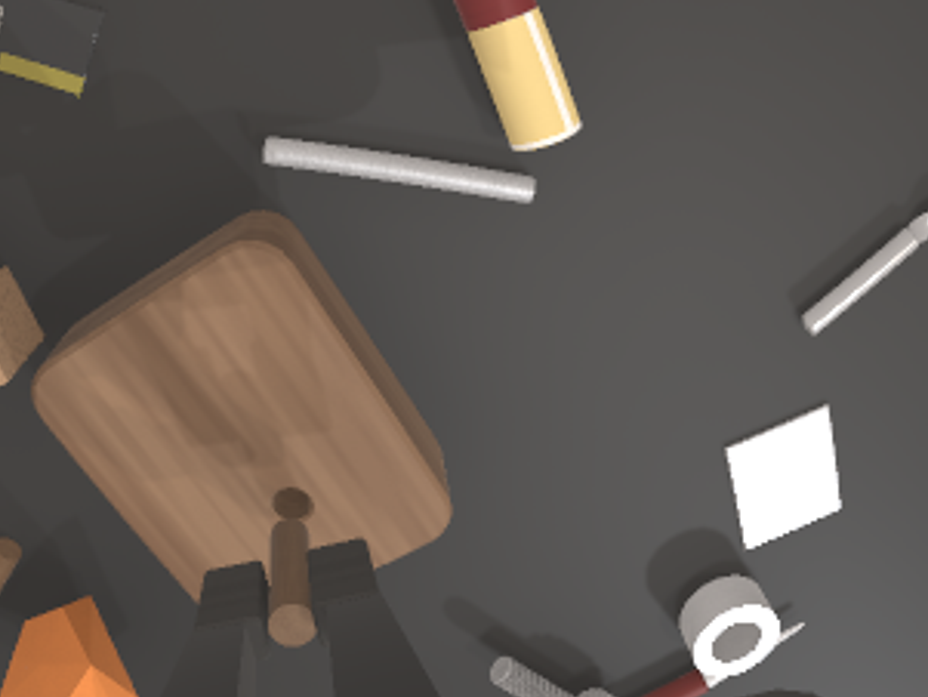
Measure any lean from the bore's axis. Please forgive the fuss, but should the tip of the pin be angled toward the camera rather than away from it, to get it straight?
Yes
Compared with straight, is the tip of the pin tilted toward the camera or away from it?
The tip is tilted 14° away from the camera.
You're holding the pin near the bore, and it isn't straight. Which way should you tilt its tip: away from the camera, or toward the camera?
toward
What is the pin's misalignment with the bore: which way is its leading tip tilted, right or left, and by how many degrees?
Left, 3 degrees
